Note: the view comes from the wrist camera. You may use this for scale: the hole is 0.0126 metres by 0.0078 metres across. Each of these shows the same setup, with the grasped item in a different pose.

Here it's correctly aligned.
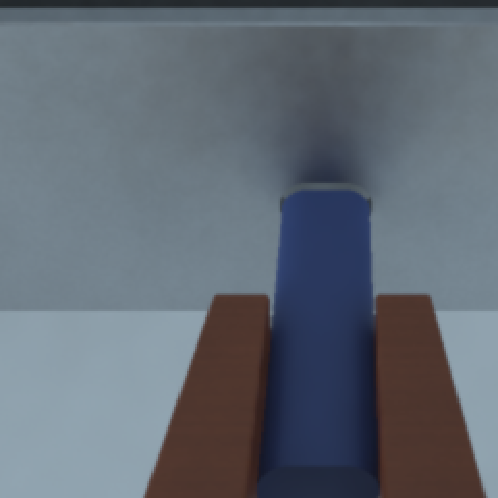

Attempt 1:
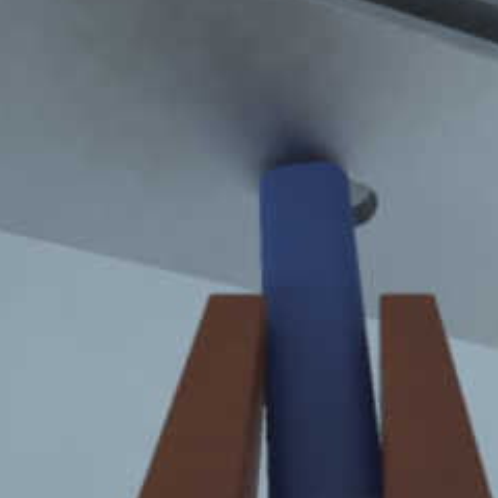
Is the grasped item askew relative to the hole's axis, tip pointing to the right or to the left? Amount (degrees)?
3.3 deg right

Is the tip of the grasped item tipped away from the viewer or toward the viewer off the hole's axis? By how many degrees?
6.5 deg toward

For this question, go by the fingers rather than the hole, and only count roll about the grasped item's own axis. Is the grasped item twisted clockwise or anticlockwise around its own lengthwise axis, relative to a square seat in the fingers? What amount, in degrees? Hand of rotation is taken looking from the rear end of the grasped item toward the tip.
4.0 deg anticlockwise

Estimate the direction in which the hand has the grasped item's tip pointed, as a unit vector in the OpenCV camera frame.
[-0.08, -0.62, 0.78]

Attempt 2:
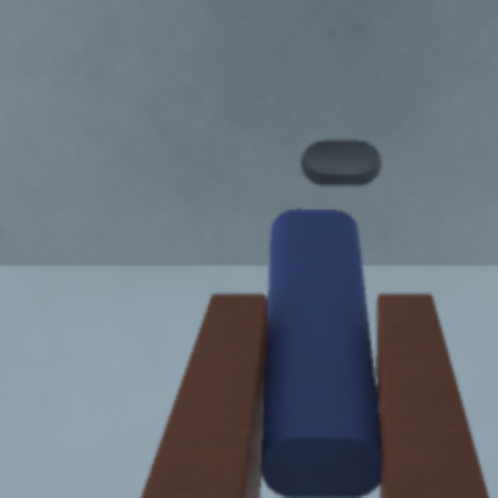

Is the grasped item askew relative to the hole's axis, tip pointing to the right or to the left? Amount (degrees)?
2.4 deg left

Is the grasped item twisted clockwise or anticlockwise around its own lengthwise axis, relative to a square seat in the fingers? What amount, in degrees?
2.4 deg clockwise

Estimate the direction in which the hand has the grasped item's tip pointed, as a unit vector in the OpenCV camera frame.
[-0.04, -0.35, 0.94]

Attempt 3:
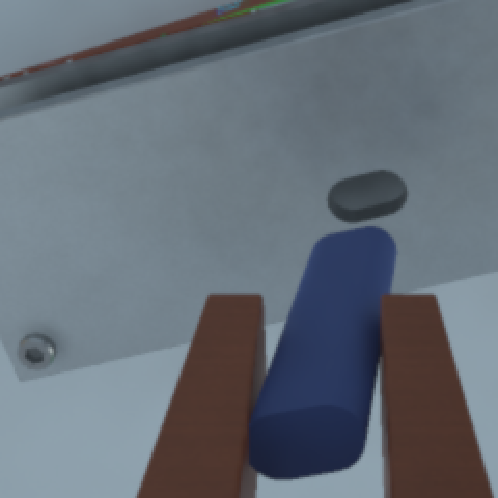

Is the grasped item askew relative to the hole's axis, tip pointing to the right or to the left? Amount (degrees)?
4.2 deg right

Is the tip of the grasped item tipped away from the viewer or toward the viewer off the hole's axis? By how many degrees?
7.1 deg away

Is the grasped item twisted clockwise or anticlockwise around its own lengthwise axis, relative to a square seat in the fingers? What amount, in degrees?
14.5 deg anticlockwise

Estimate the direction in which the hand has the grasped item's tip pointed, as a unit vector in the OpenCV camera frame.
[0.10, -0.23, 0.97]

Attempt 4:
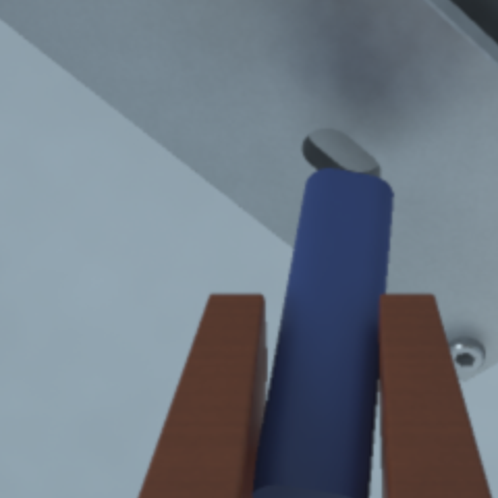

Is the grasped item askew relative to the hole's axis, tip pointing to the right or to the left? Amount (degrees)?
2.2 deg left

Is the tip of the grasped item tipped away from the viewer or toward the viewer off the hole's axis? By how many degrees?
0.6 deg away

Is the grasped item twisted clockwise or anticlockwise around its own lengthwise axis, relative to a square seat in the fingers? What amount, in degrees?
8.8 deg clockwise

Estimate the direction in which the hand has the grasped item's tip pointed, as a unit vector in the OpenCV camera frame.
[0.09, -0.57, 0.82]

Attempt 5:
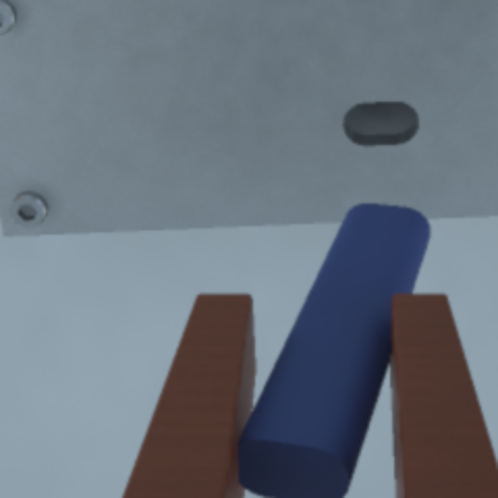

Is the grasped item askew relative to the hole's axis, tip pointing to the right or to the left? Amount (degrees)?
12.6 deg right

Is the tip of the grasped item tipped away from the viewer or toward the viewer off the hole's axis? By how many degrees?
0.3 deg toward

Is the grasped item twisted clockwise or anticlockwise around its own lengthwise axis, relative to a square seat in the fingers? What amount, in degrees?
0.1 deg anticlockwise

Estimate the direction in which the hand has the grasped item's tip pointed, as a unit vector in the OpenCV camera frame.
[0.22, -0.38, 0.90]

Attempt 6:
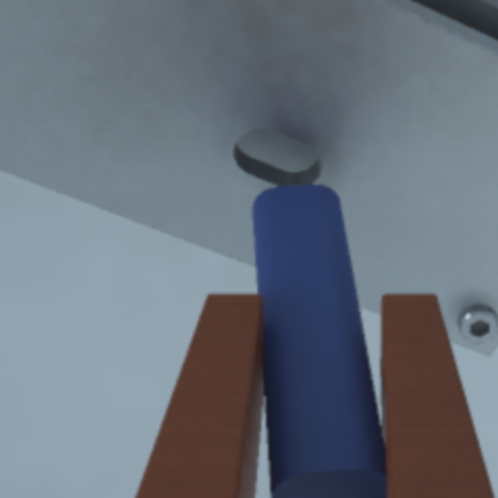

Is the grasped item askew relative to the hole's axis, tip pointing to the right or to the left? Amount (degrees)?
3.6 deg left

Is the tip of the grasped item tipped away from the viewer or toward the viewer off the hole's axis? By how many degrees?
1.0 deg toward

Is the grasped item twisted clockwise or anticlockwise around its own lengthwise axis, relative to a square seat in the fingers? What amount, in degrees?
0.1 deg clockwise

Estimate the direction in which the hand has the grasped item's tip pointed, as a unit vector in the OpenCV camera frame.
[-0.11, -0.49, 0.86]

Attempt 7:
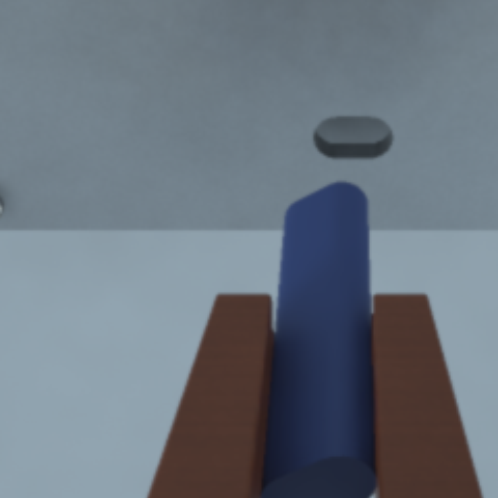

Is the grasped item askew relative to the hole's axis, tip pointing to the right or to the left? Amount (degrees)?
0.0 deg

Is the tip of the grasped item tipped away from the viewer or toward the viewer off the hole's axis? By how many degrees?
1.2 deg away

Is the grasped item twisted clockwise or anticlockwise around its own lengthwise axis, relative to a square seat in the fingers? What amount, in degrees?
30.2 deg anticlockwise

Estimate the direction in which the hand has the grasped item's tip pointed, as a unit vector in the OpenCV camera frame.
[0.00, -0.47, 0.89]
